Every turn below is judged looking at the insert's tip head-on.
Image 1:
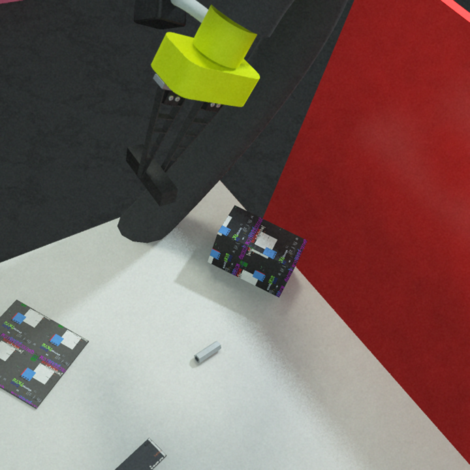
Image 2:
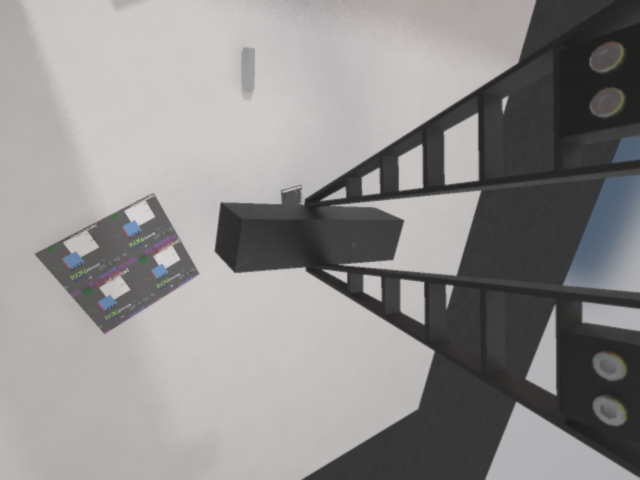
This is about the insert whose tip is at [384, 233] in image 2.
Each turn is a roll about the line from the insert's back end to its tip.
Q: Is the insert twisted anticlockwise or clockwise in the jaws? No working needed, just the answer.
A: anticlockwise

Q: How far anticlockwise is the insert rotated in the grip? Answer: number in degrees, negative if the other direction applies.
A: +20.6

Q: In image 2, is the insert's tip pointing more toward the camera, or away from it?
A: away
